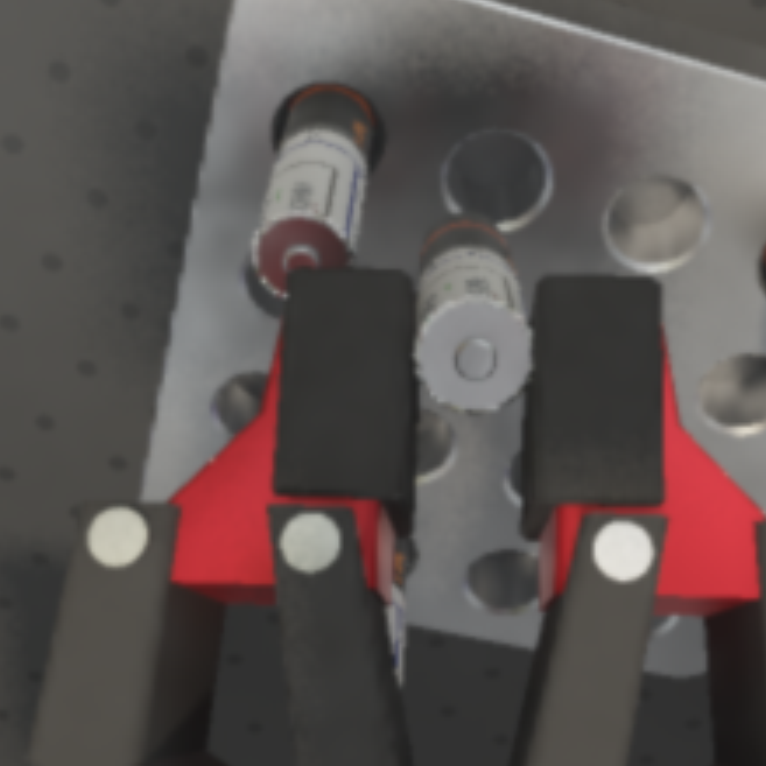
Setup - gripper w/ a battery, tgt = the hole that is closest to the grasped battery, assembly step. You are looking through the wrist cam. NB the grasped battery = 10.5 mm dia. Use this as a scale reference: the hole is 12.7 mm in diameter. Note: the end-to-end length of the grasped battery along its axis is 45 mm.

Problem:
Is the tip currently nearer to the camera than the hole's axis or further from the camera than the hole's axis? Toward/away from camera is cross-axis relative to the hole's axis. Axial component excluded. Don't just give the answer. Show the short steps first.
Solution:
Tip at [464, 254], hole at [496, 181]
Gap along the axis ≈ 13.4 mm
Pushed straight in, it lands at [463, 205]
Its miss has a component of 22.3 px further from the camera
Scale that way ≈ 7.16 px/mm
Offset = 22.3 / 7.16 = 3.1 mm
=> Further
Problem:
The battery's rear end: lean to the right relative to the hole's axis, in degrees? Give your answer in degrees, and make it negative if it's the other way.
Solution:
1
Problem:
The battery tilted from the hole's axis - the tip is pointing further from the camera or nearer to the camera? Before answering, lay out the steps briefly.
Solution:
If it were straight, the battery would be seen about 28° from end-on
It's seen about 11° from end-on
Its rear end leans 28 - 11 = 17° nearer to the camera, so its tip points further from the camera
=> Further
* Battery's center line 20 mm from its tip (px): [468, 292]
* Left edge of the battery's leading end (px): [422, 257]
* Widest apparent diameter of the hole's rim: 100 px
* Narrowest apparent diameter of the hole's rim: 91 px
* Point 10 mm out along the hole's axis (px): [499, 216]
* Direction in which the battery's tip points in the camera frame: [-0.03, -0.28, 0.96]
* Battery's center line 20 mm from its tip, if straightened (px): [466, 344]
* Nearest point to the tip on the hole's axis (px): [500, 229]
